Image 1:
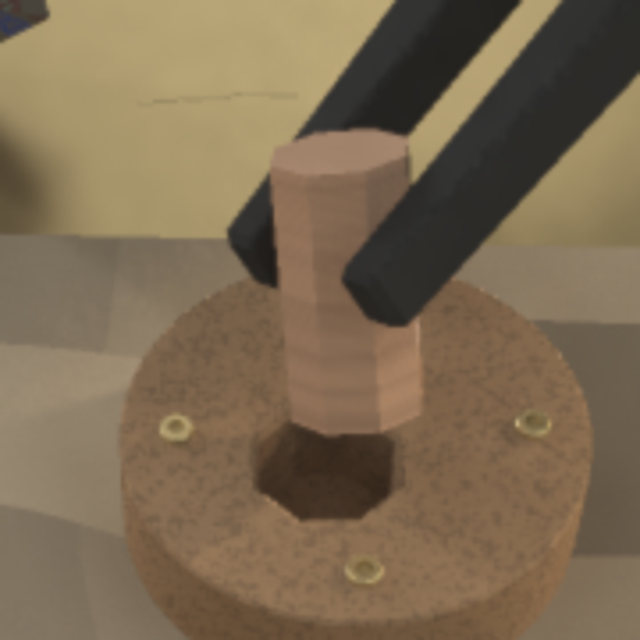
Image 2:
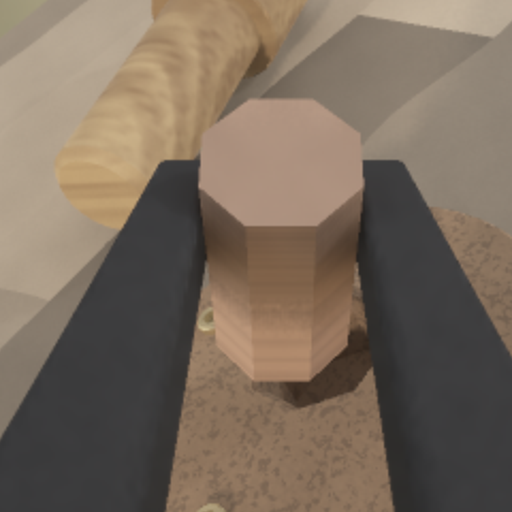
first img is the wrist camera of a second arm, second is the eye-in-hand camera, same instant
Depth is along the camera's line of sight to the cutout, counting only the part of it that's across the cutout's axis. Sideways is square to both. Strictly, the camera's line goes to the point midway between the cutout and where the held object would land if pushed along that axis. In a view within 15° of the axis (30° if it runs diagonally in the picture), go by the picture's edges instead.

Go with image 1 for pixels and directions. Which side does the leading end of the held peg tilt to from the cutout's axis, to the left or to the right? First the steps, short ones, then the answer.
Leading end at (357, 407)
30 mm back along its center line: (341, 181)
If it were straight, that would be at (370, 241)
The difference has a component of 34.0 px to the left
At about 8.41 px/mm, that's 34.0 / 8.41 = 4.0 mm
Its back end leans asin(4.0 / 30) = 8° that way, so its leading end points to the right
Answer: right
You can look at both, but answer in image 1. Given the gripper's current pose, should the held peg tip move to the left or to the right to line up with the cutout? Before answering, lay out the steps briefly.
Leading end at (357, 407), cutout at (327, 461)
Gap along the axis ≈ 9.3 mm
Pushed straight in, it lands at (353, 452)
Its miss has a component of 25.2 px to the right
Scale that way ≈ 7.61 px/mm
Offset = 25.2 / 7.61 = 3.3 mm
Answer: left
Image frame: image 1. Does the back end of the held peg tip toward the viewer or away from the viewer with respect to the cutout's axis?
away
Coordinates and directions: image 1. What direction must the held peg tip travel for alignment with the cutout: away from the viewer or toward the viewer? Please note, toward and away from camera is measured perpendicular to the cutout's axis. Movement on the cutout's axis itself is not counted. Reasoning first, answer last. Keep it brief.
Image 1: leading end at (357, 407), cutout at (327, 461)
Image 2: leading end at (282, 321), cutout at (317, 342)
Let g be the gap along the axis, d the offset away from image 1's camera, and s the offset to the right in image 1
s ≈ 3.3 mm
In image 1 it looks 7.2 mm out along the axis: 0.62 g + 0.78 d - 0.01 s = 7.2
In image 2 it looks 4.6 mm out along the axis: 0.71 g - 0.66 d - 0.24 s = 4.6
Solving: g = 9.3 mm, d = 1.9 mm
Answer: toward
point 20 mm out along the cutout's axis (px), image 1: (334, 361)
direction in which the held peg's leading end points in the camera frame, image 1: [0.13, 0.85, 0.51]
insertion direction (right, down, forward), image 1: [0.06, 0.54, 0.84]
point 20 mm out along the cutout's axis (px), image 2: (256, 243)
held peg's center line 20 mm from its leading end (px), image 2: (281, 234)
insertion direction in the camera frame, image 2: [0.40, 0.72, 0.56]
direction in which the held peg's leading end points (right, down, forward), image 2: [0.00, 0.62, 0.78]
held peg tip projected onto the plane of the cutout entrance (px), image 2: (310, 365)
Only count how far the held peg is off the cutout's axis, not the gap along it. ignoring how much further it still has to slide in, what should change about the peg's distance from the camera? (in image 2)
make it farther
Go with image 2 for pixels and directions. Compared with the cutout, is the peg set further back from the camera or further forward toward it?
Further forward
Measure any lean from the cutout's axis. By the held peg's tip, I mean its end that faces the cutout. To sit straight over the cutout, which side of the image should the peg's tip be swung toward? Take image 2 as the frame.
Right
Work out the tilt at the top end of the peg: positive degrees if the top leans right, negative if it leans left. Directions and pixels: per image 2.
+15°
